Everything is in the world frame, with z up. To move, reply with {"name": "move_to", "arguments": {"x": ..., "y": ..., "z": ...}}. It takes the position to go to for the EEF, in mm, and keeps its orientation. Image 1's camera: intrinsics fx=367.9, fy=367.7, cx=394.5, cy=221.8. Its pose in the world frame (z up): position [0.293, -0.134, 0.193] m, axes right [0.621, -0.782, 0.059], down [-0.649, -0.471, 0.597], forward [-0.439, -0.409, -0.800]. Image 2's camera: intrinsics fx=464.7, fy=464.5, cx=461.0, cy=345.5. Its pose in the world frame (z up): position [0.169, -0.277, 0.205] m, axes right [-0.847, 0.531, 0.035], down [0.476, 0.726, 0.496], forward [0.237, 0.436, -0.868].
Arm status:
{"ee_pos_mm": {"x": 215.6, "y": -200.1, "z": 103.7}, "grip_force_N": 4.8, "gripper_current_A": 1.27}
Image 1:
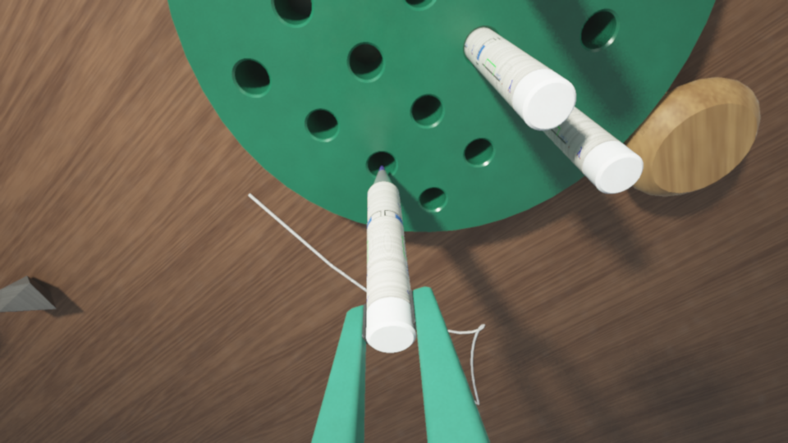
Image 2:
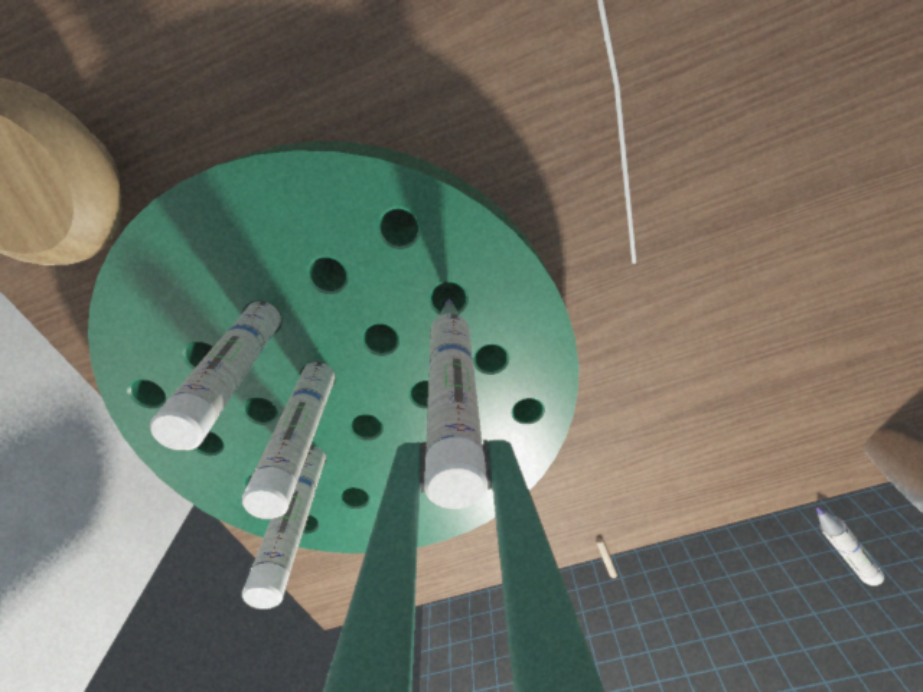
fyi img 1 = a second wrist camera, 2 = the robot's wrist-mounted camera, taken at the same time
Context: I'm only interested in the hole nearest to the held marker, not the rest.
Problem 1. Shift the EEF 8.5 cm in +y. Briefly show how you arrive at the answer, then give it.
Now at {"x": 215.6, "y": -200.1, "z": 103.7}
Move by {"x": 0.0, "y": 85.0, "z": 0.0}
x: 215.6 + 0.0 = 215.6
y: -200.1 + 85.0 = -115.1
z: 103.7 + 0.0 = 103.7
So: {"name": "move_to", "arguments": {"x": 215.6, "y": -115.1, "z": 103.7}}
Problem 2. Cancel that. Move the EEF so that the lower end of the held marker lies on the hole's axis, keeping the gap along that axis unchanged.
{"name": "move_to", "arguments": {"x": 215.6, "y": -200.2, "z": 103.7}}
